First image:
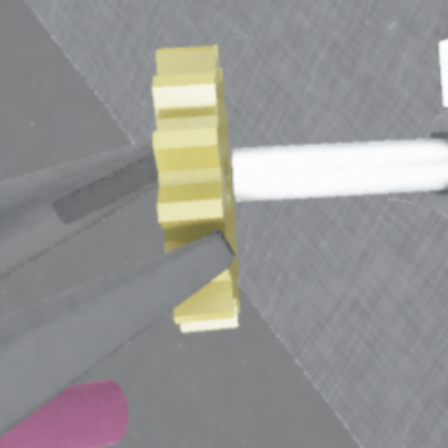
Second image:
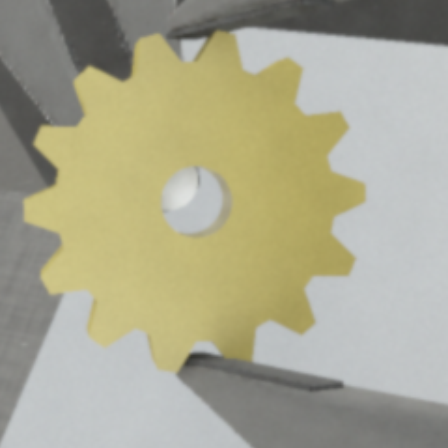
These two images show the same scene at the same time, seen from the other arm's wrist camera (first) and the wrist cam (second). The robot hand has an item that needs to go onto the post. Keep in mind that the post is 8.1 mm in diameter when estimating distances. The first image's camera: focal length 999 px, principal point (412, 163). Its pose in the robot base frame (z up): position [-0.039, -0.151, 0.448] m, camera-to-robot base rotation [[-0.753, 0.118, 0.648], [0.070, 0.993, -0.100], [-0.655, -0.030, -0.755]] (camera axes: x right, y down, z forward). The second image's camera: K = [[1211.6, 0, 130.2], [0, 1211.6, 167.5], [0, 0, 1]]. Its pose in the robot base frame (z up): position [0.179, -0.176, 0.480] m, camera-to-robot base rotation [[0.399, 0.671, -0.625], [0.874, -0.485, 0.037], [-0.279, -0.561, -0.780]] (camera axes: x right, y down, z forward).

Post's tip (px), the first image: (234, 175)
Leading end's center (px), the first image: (227, 184)
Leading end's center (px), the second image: (188, 199)
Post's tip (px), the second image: (168, 180)
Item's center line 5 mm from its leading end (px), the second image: (193, 200)
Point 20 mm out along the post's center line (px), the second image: (179, 180)
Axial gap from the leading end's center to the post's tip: 1 mm
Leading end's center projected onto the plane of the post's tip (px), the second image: (188, 199)
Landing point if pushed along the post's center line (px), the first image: (234, 184)

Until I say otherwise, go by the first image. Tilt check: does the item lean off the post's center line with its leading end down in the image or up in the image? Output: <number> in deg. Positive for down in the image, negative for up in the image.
-1

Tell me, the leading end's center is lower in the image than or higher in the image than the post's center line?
Lower

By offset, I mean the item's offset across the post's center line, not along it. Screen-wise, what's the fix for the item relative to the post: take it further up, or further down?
Take it further up on the screen.

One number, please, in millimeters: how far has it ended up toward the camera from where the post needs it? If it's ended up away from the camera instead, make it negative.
-3 mm

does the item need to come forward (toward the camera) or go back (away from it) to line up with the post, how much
forward, 3 mm

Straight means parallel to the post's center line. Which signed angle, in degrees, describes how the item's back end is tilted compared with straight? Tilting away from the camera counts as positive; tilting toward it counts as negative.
+2°

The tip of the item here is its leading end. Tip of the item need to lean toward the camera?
No
